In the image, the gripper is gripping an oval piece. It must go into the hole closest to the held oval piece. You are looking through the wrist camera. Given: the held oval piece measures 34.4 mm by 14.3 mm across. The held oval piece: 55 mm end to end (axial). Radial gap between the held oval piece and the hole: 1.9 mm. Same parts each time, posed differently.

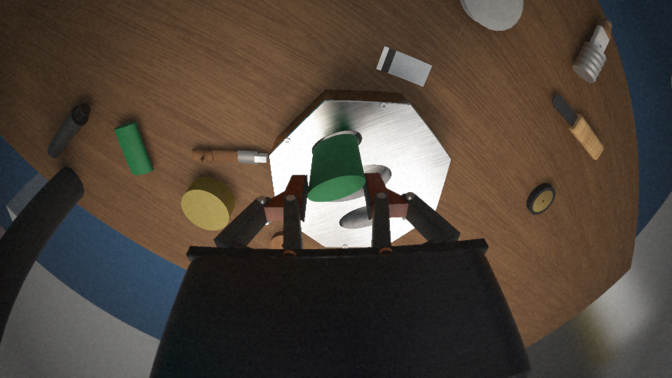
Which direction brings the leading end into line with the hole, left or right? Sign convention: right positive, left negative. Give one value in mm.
1.4

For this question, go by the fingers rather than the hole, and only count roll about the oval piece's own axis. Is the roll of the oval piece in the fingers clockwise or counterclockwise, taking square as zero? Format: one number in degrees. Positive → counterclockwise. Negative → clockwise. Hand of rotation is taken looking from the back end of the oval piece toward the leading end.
20

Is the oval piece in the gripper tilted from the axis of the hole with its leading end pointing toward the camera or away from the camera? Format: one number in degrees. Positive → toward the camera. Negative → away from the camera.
0

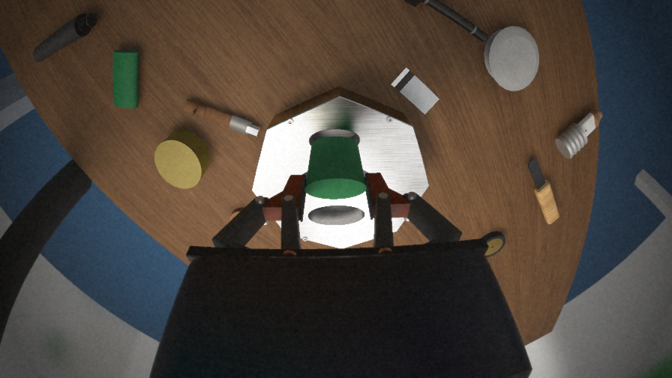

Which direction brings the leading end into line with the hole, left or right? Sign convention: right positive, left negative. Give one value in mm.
0.0

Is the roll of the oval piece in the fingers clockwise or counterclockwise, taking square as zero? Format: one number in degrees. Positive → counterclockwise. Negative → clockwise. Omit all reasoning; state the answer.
0

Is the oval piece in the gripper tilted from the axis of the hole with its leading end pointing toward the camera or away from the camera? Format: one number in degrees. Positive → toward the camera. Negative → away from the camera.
0

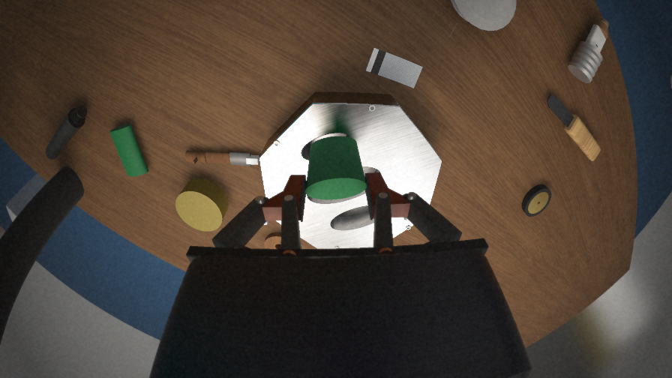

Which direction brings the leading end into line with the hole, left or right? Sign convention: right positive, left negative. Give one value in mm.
-5.9

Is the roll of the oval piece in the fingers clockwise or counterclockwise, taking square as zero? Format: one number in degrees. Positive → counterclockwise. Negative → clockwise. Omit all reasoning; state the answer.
5

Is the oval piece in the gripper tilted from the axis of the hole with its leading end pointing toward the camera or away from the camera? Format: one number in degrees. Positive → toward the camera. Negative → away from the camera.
0
